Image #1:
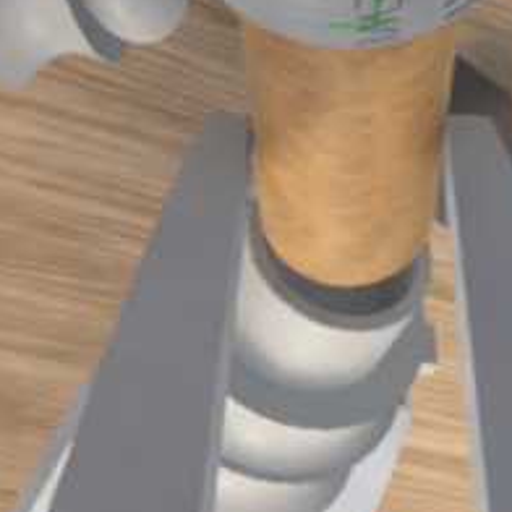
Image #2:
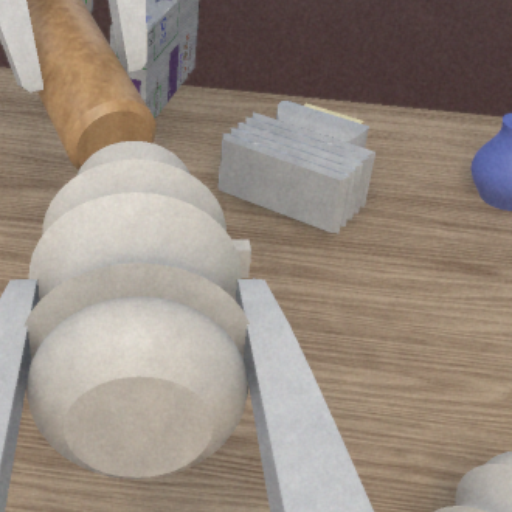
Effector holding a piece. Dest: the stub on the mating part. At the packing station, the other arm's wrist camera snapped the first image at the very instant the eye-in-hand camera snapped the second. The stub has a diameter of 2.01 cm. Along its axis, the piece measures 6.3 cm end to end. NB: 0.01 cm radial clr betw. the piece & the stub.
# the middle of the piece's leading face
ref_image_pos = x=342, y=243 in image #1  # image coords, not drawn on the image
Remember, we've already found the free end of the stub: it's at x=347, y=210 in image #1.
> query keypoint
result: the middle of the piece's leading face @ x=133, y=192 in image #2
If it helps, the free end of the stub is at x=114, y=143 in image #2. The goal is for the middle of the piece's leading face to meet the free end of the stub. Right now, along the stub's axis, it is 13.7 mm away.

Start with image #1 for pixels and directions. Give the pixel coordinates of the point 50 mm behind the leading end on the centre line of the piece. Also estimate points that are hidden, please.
x=232, y=422
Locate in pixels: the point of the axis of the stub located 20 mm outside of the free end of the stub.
x=346, y=279
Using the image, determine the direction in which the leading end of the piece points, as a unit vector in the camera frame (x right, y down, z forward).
[0.34, -0.63, -0.70]
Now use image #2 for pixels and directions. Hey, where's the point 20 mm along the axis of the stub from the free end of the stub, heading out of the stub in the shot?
x=147, y=204
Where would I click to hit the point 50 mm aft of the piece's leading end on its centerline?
x=137, y=367
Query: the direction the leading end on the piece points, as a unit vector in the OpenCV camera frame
[-0.03, -0.60, 0.80]
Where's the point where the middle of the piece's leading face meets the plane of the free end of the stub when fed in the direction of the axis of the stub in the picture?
x=112, y=151
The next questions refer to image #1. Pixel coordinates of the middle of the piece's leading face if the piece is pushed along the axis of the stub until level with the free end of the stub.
x=342, y=194
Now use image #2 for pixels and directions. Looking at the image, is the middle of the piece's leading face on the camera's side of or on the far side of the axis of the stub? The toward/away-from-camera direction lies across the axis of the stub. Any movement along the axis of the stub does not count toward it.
far side
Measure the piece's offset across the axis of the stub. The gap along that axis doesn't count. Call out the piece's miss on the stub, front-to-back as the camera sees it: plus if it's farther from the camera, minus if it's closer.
+2 mm
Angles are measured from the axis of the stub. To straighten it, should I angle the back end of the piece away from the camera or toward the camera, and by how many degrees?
Away from the camera, 15 degrees
